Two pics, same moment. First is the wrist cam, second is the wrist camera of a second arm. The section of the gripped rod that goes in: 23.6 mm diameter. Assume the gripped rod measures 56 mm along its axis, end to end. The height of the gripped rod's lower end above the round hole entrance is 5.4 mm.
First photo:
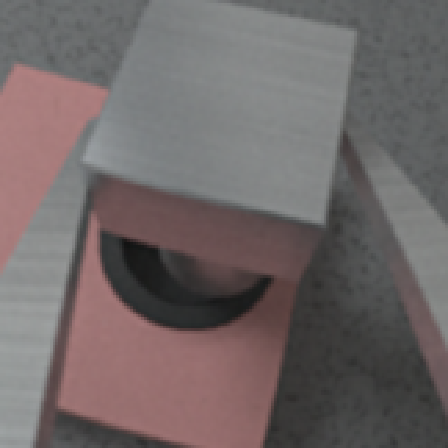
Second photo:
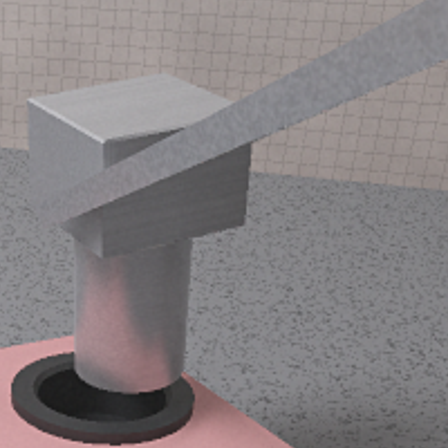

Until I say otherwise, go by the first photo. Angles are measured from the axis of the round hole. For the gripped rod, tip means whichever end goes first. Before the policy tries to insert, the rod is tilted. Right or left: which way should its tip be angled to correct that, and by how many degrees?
Left, 5 degrees

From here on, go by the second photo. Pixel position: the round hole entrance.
(102, 389)

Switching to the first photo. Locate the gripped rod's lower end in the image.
(217, 242)

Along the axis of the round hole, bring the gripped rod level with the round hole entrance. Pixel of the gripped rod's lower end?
(214, 251)

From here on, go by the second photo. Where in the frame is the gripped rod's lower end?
(129, 364)

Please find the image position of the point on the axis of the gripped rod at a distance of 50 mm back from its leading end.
(136, 135)

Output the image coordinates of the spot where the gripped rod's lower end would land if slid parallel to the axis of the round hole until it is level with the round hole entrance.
(127, 387)

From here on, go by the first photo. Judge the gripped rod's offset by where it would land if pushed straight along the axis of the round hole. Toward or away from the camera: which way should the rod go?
Away from the camera

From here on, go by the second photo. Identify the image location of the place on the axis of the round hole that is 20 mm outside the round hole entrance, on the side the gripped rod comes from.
(109, 303)

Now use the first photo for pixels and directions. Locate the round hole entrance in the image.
(190, 239)

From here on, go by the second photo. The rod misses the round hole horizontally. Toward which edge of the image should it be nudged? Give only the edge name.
left

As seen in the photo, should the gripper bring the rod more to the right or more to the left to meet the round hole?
It should bring it more to the left.

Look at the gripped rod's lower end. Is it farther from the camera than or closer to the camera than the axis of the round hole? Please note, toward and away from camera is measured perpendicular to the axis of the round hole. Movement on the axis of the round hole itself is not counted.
farther

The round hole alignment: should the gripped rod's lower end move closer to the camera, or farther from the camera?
closer
